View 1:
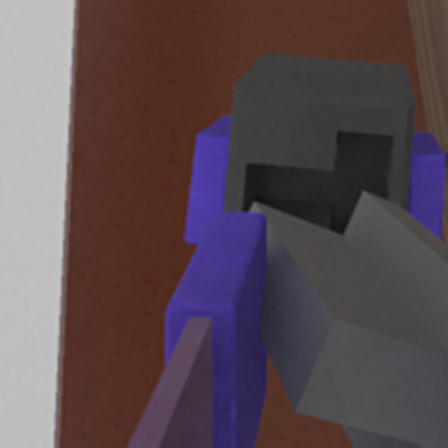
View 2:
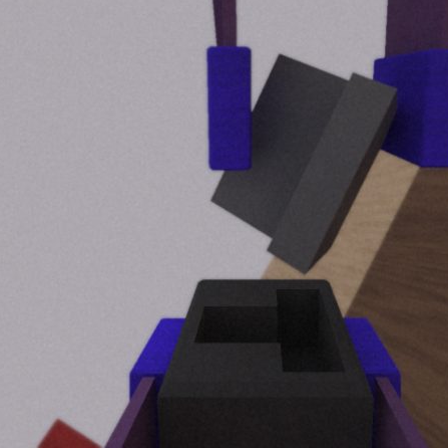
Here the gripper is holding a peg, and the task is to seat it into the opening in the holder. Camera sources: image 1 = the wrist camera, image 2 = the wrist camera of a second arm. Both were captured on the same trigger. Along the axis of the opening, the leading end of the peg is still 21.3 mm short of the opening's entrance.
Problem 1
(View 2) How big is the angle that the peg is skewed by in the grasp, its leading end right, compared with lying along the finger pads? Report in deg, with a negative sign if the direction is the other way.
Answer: -25
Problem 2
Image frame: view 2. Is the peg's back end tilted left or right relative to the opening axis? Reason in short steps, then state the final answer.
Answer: Leading end at (267, 228)
30 mm back along its center line: (329, 98)
If it were straight, that would be at (267, 83)
The difference has a component of 62.9 px right
At about 4.93 px/mm, that's 62.9 / 4.93 = 12.8 mm
Its back end leans asin(12.8 / 30) = 25° that way, so its leading end points left
Answer: right
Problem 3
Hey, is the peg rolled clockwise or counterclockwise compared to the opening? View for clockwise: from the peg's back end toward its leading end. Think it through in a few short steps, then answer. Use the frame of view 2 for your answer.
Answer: Across its leading end, its midline runs from (220, 199) to (319, 259)
Matched to the opening, that would run from (213, 203) to (320, 252)
So it's rolled about 23° clockwise
Answer: clockwise
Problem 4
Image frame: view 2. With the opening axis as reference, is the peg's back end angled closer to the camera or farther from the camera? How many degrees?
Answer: 3° farther
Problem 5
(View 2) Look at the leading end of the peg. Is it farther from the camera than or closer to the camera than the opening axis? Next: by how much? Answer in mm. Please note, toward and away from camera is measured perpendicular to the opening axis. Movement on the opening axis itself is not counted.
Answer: 0.3 mm farther
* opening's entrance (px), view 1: (315, 202)
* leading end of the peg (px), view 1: (306, 255)
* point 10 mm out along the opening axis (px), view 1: (310, 225)
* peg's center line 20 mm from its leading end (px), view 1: (356, 324)
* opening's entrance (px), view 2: (264, 323)
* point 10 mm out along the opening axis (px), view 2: (264, 279)
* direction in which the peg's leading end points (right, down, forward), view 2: [-0.43, 0.90, 0.07]
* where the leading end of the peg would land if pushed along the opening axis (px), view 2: (267, 322)
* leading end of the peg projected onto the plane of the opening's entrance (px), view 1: (318, 201)
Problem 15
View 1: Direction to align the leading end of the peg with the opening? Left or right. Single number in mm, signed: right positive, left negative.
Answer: -0.5
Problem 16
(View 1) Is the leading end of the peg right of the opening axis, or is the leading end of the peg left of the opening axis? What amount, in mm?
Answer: 0.5 mm right
